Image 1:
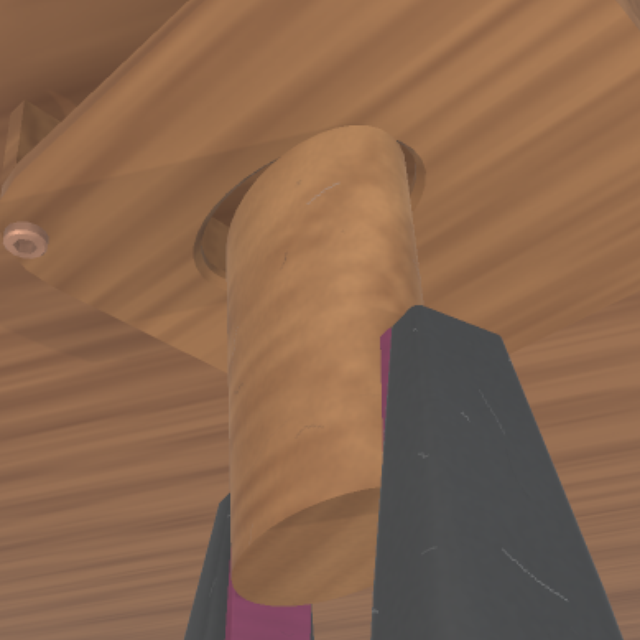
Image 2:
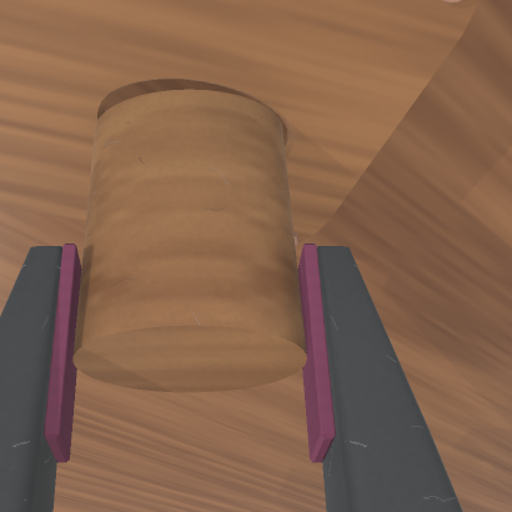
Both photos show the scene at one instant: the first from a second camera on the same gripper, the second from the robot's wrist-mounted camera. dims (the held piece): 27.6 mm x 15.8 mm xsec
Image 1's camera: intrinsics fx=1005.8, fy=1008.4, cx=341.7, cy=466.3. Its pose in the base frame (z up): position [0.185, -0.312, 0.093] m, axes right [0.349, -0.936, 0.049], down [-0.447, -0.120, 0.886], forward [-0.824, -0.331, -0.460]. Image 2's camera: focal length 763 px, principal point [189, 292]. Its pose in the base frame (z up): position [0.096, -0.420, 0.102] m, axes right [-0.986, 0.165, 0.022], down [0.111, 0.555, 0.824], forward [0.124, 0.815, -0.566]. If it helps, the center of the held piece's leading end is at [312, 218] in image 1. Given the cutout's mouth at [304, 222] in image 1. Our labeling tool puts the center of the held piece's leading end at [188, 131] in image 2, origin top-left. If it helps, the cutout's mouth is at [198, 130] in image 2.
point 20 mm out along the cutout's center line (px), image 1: [311, 380]
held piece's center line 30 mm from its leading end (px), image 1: [329, 466]
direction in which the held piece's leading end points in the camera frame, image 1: [-0.07, -0.88, 0.47]
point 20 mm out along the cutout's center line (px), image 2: [202, 237]
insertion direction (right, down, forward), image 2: [-0.02, -0.82, 0.57]
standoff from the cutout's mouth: 0.4 mm
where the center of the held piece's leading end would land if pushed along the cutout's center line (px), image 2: [188, 129]
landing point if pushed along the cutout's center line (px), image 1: [312, 215]
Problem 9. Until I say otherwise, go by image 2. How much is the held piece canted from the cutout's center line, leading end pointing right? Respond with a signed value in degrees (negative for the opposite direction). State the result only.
+1
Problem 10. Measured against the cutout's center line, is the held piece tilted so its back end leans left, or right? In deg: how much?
left, 1°
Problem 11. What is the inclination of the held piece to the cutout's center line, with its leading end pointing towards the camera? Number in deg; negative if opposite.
-1
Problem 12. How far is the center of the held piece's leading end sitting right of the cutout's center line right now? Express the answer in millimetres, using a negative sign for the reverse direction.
-1.4
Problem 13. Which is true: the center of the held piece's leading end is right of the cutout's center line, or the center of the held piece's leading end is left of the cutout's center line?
left
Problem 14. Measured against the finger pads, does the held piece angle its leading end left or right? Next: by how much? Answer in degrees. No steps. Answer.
0°
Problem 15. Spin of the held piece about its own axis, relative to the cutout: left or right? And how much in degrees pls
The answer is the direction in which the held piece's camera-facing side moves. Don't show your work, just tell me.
left, 18°
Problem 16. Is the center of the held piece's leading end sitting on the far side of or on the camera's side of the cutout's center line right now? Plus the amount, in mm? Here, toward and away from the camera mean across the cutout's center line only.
camera's side, 0.2 mm
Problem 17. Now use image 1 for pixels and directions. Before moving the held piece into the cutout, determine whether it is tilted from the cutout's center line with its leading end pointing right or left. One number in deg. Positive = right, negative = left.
-1
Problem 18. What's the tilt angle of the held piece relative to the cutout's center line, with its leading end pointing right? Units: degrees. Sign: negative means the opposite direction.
-1
